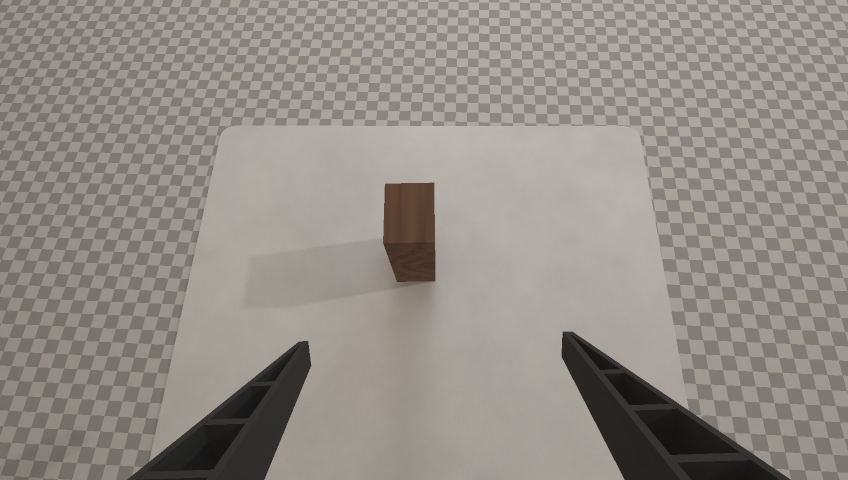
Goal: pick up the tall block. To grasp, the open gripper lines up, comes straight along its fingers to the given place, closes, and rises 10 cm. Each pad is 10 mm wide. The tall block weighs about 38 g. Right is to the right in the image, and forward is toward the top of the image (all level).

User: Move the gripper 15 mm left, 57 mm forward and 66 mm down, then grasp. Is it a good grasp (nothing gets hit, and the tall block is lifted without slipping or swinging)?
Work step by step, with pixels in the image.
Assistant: Open fingertips: [326, 257] and [489, 250]
Their height above the table: 51 mm
Way in: clear.
The fingers overlap it by 12 mm from their tips.
Width at the pads: 25 mm
Once gripped, the pads press on it head-on.
Weight: about 38 g
Center of mass: [413, 238]
The pads can hold that.
Answer: Yes.

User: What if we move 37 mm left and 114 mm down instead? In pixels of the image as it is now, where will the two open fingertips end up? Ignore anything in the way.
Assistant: [302, 370] and [448, 364]

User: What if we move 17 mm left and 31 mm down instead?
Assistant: [291, 359] and [500, 352]
